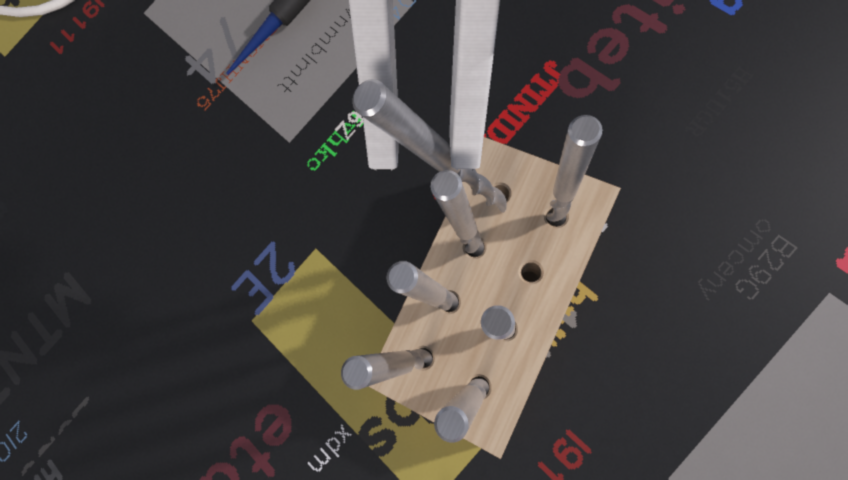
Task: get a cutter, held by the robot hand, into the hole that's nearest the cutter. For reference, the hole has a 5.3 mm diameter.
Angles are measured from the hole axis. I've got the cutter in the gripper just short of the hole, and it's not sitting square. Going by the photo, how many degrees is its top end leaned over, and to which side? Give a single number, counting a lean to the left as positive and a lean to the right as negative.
12°
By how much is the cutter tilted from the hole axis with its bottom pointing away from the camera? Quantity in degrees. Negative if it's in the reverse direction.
3
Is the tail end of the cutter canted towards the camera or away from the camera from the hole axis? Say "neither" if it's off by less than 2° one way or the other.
towards
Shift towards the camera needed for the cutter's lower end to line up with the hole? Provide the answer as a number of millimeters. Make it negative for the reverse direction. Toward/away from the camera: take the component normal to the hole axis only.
-3
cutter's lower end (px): (501, 204)
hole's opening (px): (499, 193)
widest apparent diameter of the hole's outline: 20 px
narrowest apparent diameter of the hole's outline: 19 px
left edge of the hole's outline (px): (489, 194)
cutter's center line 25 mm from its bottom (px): (473, 182)
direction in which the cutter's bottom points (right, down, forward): [0.39, 0.11, 0.92]
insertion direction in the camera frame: [0.18, 0.18, 0.97]
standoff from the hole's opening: 0 mm
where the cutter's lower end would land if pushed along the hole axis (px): (501, 204)
